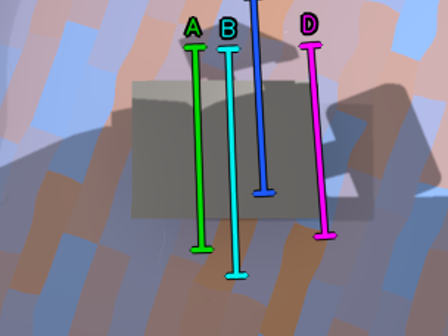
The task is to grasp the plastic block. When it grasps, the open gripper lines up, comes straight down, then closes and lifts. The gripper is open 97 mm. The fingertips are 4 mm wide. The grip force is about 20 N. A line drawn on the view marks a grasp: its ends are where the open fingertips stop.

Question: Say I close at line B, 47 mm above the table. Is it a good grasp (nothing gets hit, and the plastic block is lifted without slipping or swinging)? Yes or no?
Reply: No
